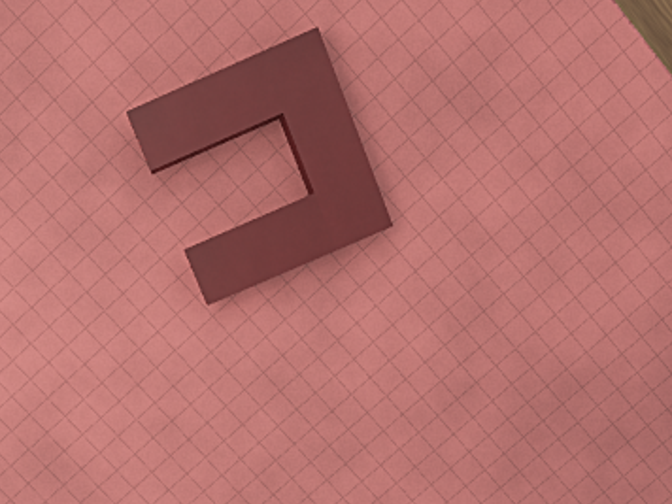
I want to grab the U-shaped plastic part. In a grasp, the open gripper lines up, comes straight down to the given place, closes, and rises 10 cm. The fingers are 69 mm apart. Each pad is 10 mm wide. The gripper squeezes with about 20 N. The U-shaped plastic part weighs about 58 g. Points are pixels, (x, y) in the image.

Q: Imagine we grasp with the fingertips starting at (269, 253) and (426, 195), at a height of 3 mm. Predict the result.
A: A finger hits the U-shaped plastic part on the way in.
